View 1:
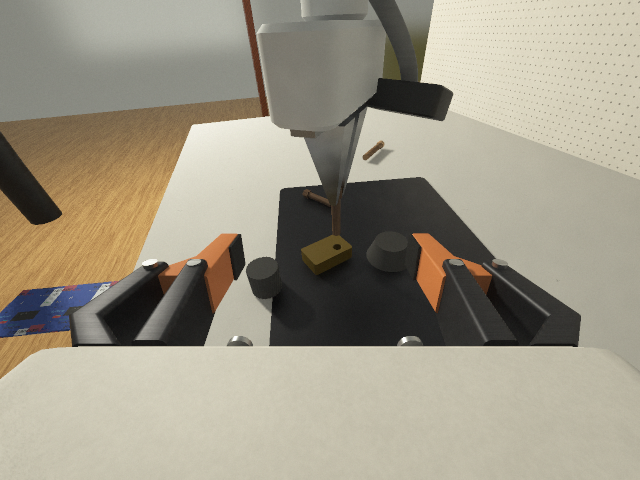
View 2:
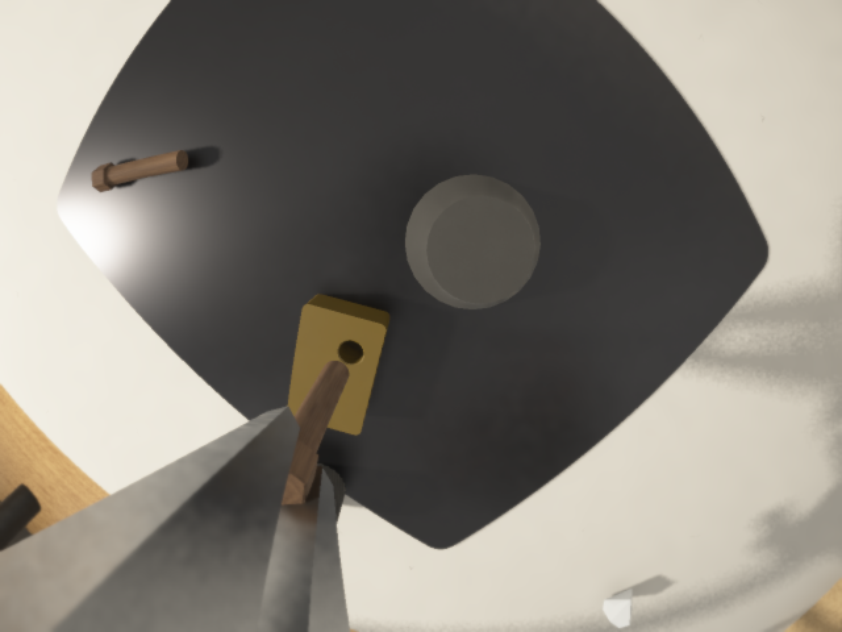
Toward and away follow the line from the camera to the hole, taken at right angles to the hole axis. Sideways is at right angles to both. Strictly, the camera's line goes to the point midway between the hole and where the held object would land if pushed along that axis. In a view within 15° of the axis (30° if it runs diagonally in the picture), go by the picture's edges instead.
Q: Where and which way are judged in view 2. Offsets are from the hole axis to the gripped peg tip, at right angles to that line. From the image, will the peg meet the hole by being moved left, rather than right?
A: No
